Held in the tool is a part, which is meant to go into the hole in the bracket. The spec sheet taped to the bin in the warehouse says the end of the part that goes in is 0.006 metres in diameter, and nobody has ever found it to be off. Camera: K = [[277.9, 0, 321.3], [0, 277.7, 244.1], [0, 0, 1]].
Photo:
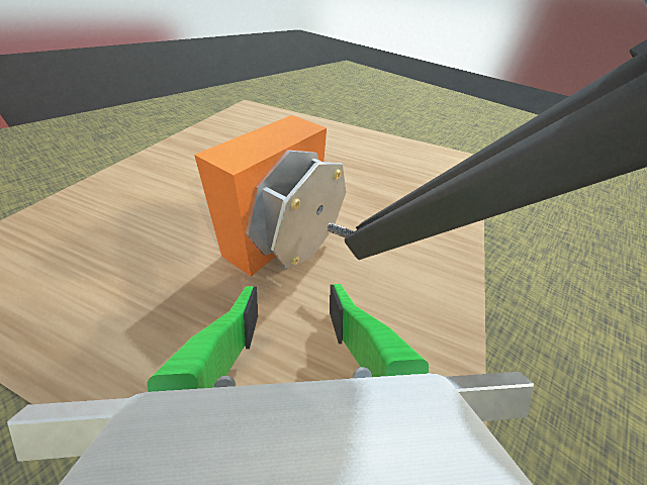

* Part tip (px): (329, 226)
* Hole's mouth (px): (319, 210)
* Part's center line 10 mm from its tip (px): (343, 232)
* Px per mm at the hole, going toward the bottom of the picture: 1.6
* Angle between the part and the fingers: 47°
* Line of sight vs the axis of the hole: 65°
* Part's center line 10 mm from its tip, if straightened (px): (343, 234)
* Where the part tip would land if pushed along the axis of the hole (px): (311, 217)

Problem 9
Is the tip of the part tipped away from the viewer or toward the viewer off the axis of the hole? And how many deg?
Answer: Can't tell exactly from this view: somewhere between 15° toward and 13° away. A closer look or another angle would help.

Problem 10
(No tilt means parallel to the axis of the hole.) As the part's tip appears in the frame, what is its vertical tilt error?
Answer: Tip tilted down

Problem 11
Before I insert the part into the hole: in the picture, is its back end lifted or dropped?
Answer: Lifted

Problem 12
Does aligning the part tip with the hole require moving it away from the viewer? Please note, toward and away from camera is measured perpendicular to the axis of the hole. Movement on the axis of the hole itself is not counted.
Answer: Yes
